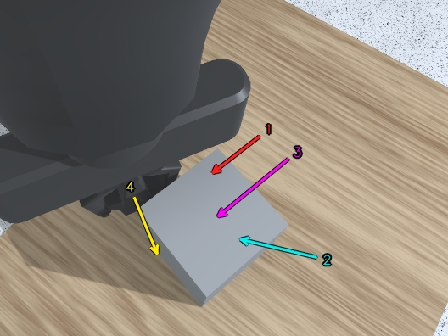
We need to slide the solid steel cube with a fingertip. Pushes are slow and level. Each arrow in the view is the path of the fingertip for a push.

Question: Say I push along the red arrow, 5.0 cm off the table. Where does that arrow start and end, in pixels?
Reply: From (259, 136) to (213, 172)

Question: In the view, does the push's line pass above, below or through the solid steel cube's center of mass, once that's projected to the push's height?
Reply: Above it

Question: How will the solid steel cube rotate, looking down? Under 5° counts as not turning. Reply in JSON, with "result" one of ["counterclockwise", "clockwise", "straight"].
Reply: {"result": "counterclockwise"}
